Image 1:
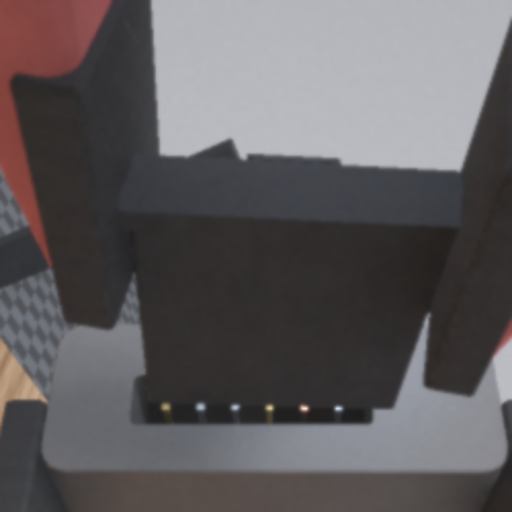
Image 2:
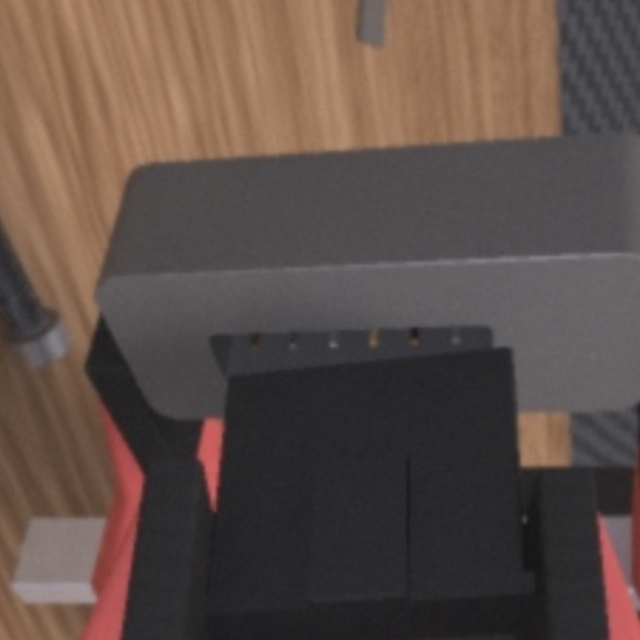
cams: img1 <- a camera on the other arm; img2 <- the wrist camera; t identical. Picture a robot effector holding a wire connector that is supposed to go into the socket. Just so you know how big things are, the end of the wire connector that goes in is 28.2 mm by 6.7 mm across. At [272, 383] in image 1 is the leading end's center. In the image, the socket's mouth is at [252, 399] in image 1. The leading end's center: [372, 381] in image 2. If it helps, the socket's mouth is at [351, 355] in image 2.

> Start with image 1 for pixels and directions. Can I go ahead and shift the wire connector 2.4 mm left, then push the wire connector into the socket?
Not yet. Swing the wire connector's rear end 4° left, pivoting on its leading end. Then make that move, and push it straight in.
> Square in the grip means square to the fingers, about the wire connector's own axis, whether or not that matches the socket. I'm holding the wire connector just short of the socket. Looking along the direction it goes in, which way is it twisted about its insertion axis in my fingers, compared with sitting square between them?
Counterclockwise
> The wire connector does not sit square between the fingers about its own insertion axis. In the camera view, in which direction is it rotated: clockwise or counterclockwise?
Counterclockwise
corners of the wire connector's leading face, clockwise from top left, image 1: [151, 357], [389, 364], [395, 411], [147, 404]
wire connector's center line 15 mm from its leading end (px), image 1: [283, 292]
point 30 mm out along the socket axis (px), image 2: [316, 615]
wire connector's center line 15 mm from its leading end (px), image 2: [369, 506]
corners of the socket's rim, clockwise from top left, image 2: [205, 334], [492, 324], [496, 375], [225, 382]
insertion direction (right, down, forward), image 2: [0.10, -0.88, 0.47]
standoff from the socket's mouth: 3.3 mm
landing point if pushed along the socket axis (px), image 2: [375, 355]
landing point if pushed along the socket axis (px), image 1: [272, 401]
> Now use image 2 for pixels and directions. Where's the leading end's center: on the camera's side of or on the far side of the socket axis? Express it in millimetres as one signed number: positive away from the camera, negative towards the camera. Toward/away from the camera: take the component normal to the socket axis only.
-0.4
